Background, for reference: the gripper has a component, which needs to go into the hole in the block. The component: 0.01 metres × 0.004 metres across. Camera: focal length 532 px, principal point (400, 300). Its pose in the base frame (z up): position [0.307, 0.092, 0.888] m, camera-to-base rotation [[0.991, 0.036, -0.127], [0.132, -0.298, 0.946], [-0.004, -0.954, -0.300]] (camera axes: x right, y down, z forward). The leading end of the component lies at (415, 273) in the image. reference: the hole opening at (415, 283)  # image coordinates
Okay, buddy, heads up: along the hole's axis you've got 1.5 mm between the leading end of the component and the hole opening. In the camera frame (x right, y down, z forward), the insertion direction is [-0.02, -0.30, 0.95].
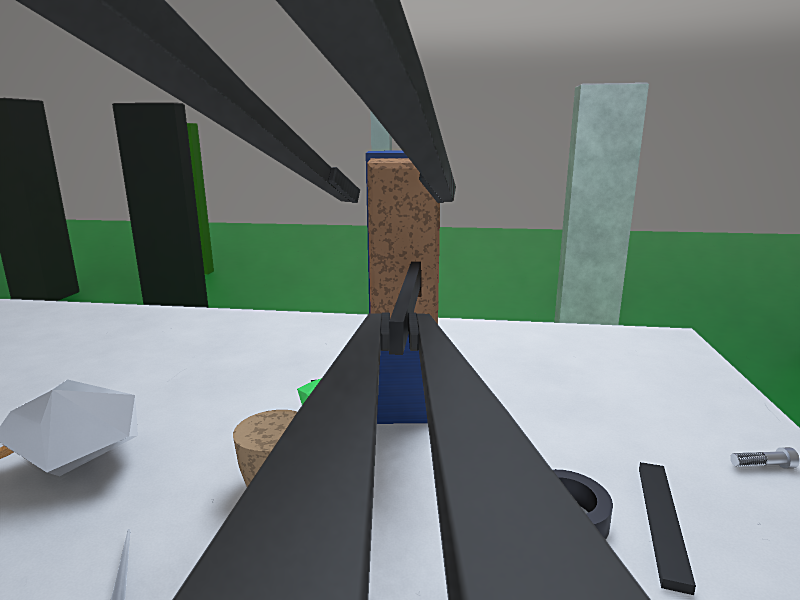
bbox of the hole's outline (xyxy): [408, 270, 421, 297]
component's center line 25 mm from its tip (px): (410, 291)
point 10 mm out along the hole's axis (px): (416, 290)
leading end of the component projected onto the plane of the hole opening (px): (415, 272)

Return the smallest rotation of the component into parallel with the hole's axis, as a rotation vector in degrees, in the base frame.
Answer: [-1, 0, 7]

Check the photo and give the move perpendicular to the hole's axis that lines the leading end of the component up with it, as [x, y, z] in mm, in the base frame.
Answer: [-0.3, 0.0, -4.7]

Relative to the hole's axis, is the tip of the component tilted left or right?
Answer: right

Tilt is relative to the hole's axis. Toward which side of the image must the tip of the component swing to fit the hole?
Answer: Left

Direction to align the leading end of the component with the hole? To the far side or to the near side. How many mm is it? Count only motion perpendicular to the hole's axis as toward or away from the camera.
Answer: 4.6 mm to the far side

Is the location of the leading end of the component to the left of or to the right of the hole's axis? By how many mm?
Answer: 1.0 mm right

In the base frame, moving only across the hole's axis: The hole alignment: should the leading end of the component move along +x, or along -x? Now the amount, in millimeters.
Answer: 0.3 mm -x

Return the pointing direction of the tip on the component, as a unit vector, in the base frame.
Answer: [-0.02, 1.00, 0.01]
